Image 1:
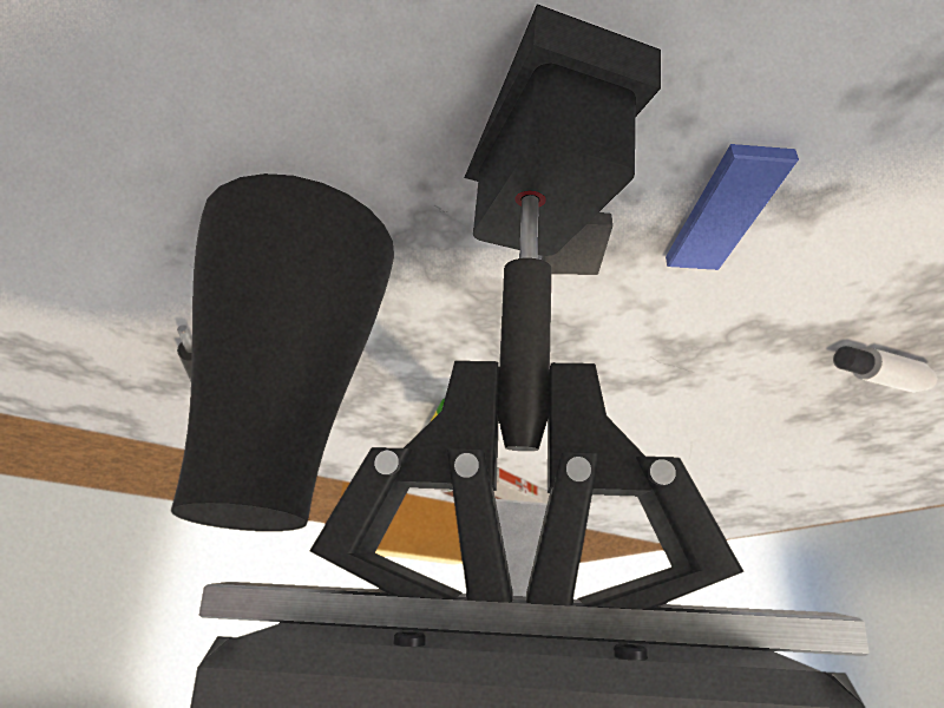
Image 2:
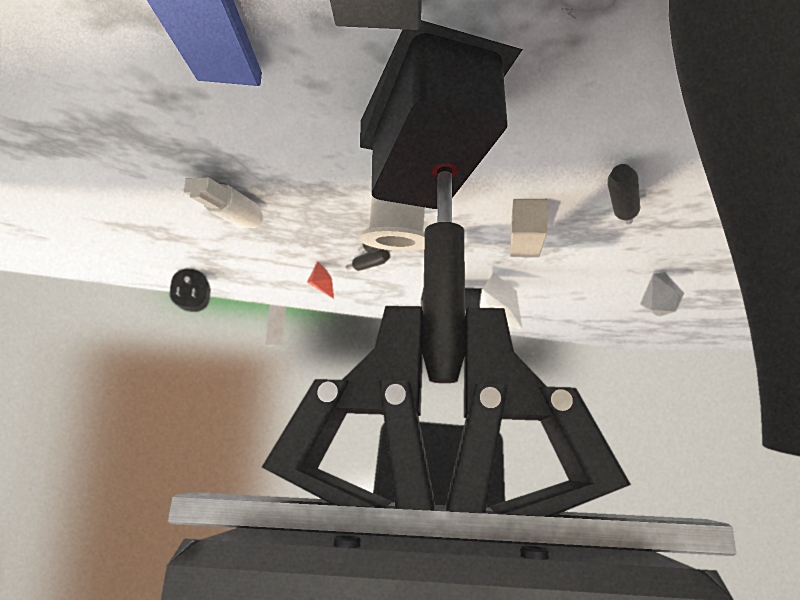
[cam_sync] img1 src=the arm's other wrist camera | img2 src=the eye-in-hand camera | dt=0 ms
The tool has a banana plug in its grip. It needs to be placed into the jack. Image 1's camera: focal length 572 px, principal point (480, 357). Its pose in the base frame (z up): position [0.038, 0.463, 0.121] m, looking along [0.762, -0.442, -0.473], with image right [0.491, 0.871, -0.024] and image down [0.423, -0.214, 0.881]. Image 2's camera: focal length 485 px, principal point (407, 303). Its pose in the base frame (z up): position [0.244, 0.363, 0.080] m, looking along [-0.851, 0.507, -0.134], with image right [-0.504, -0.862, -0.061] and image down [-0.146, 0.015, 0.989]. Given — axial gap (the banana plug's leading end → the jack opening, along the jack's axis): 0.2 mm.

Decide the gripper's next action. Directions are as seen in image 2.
Swing the banana plug's tail end 2° right, pivoting on its tip. Move the banana plug 0.9 mm to the near side. Then guide it straight in.

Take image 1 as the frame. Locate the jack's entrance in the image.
(530, 199)

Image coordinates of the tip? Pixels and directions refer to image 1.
(530, 198)

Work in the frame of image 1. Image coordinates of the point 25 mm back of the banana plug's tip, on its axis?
(526, 297)

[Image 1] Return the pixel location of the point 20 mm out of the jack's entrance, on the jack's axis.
(524, 277)

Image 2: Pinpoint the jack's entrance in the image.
(444, 171)

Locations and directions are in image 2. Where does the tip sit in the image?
(444, 173)

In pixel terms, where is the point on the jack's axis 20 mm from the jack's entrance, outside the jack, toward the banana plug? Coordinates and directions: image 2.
(446, 235)

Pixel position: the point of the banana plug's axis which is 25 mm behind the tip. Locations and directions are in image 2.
(444, 255)

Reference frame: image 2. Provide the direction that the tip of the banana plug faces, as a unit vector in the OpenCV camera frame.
[0.03, -0.95, 0.32]

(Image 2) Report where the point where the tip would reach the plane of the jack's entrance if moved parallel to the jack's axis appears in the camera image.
(444, 172)

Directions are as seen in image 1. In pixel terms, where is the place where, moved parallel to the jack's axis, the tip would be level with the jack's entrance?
(530, 197)
